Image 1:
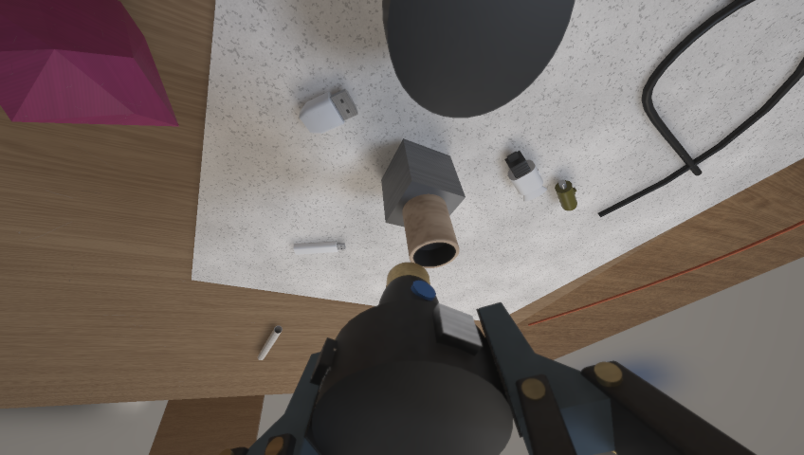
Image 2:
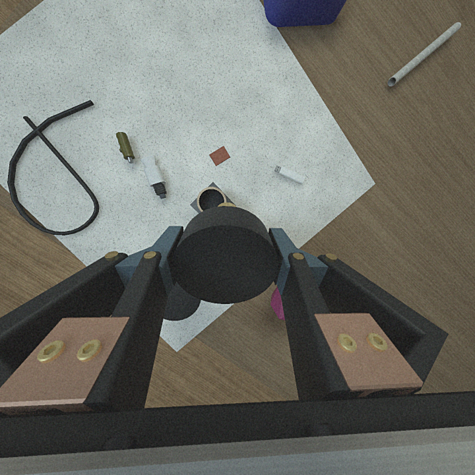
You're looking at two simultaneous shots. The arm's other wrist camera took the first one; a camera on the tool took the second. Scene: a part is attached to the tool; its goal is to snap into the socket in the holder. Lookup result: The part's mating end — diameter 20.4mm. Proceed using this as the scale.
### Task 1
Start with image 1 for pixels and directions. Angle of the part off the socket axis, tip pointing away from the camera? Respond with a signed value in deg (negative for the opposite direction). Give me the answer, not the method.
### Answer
27
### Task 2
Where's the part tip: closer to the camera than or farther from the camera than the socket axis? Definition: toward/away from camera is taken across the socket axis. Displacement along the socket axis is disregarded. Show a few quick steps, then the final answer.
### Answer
Tip at [408, 279], socket at [434, 255]
Gap along the axis ≈ 16.4 mm
Pushed straight in, it lands at [404, 251]
Its miss has a component of 9.2 px closer to the camera
Scale that way ≈ 1.06 px/mm
Offset = 9.2 / 1.06 = 8.7 mm
Answer: closer
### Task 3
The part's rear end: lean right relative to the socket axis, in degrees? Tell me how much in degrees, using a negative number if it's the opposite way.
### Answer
-2
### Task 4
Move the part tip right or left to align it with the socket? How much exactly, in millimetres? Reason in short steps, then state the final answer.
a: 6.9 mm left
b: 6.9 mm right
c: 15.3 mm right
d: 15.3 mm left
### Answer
Tip at [408, 279], socket at [434, 255]
Gap along the axis ≈ 16.4 mm
Pushed straight in, it lands at [404, 251]
Its miss has a component of 29.1 px left
Scale that way ≈ 1.9 px/mm
Offset = 29.1 / 1.9 = 15.3 mm
Answer: c
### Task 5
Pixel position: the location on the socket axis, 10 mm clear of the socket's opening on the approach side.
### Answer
[438, 271]
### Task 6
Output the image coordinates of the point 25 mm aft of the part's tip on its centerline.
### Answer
[409, 315]
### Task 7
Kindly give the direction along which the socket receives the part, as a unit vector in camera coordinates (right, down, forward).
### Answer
[-0.11, -0.76, 0.64]
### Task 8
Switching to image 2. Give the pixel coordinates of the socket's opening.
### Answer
[211, 201]
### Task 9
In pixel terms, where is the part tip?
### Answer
[227, 213]
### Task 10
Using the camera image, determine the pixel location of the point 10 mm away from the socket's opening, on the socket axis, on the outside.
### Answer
[211, 200]
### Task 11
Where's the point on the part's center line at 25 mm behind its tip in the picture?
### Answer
[226, 228]
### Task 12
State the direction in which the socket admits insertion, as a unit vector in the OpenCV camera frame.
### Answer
[-0.11, -0.10, 0.99]
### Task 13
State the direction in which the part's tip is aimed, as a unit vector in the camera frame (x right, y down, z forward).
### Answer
[-0.05, -0.54, 0.84]
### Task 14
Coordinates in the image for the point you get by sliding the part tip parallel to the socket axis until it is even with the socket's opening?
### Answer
[226, 214]
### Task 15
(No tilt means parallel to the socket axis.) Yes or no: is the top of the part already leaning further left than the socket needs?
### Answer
yes
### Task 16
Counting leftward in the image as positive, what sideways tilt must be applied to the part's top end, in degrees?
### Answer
-3°
